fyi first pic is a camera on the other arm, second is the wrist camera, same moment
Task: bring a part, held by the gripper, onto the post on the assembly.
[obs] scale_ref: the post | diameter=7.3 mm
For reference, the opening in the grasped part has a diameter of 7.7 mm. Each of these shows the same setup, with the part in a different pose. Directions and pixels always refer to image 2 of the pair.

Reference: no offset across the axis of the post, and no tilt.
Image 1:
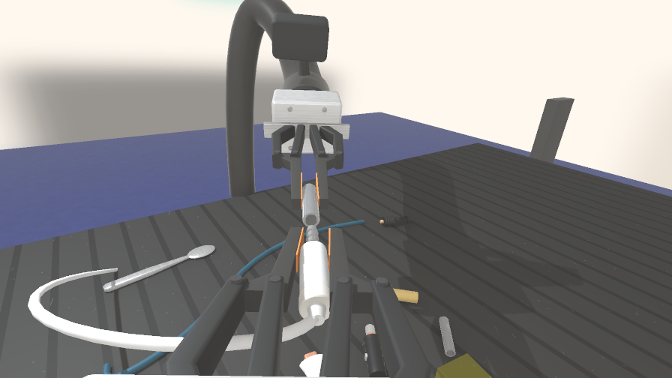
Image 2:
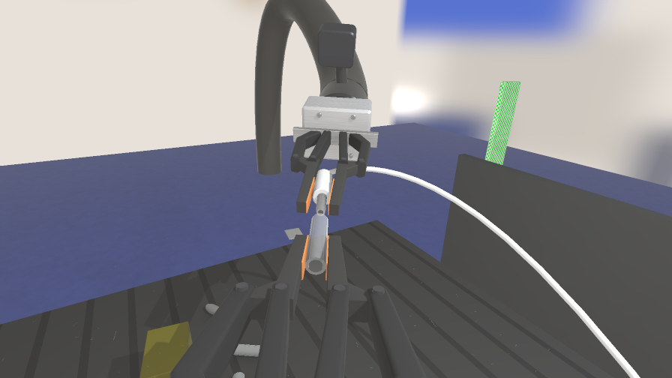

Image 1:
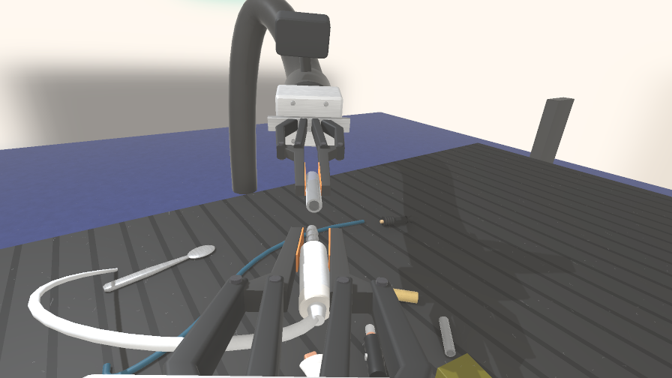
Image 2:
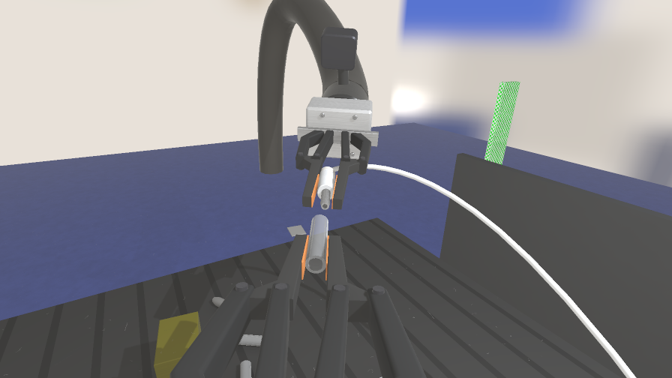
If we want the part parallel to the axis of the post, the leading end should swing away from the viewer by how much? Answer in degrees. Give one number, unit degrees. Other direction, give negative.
-2

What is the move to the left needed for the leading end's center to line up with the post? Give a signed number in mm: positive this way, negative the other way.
-3
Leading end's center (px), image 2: (320, 221)
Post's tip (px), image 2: (325, 206)
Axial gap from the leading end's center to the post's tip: 27 mm
